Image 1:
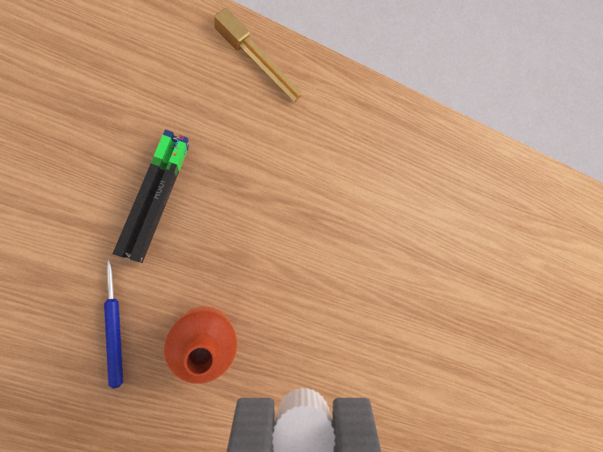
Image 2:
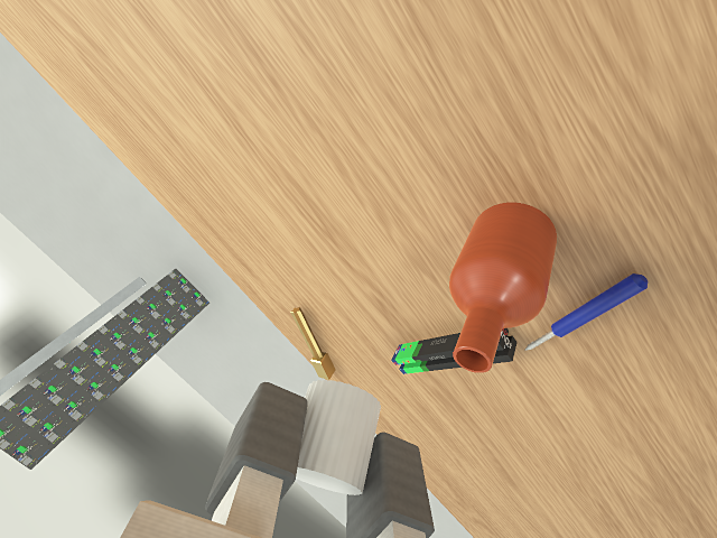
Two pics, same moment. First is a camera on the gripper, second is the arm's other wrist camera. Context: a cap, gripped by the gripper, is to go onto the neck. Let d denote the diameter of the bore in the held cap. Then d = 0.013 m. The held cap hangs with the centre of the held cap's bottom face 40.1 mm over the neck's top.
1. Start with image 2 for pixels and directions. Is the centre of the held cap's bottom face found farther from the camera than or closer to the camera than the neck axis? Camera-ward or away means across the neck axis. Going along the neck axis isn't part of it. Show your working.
Leading end at (344,397), neck at (471,360)
Gap along the axis ≈ 40.1 mm
Pushed straight on, it lands at (410,282)
Its miss has a component of 46.1 px closer to the camera
Scale that way ≈ 2.13 px/mm
Offset = 46.1 / 2.13 = 21.6 mm
=> Closer

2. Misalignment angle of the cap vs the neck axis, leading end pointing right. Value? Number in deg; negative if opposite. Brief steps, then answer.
Leading end at (344,397)
10 mm back along its center line: (331,444)
If it were straight, that would be at (320,438)
The difference has a component of 11.2 px right
At about 4.94 px/mm, that's 11.2 / 4.94 = 2.3 mm
Its back end leans asin(2.3 / 10) = 13° that way, so its leading end points left
=> -13

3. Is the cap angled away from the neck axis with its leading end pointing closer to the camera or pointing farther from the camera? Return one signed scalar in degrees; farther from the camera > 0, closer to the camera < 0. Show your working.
Leading end at (344,397)
10 mm back along its center line: (331,444)
If it were straight, that would be at (320,438)
The difference has a component of 1.8 px farther from the camera
At about 1.8 px/mm, that's 1.8 / 1.8 = 1.0 mm
Its back end leans asin(1.0 / 10) = 6° that way, so its leading end points closer to the camera
=> -6

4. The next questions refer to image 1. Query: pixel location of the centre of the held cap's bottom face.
(303,416)

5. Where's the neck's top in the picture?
(199,360)

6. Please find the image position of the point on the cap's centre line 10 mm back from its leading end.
(303,429)

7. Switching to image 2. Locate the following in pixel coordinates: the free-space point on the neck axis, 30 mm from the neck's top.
(442,448)

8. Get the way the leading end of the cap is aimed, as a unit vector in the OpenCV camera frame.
[0.25, -0.75, 0.62]

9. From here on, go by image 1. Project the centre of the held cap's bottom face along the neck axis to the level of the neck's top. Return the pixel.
(278,381)

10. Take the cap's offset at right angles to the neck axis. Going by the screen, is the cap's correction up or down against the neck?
The correction is up on the screen.

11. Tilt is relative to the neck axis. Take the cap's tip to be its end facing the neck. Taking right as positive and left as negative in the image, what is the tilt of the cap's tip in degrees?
14°

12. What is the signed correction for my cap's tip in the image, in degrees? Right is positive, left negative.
-14°
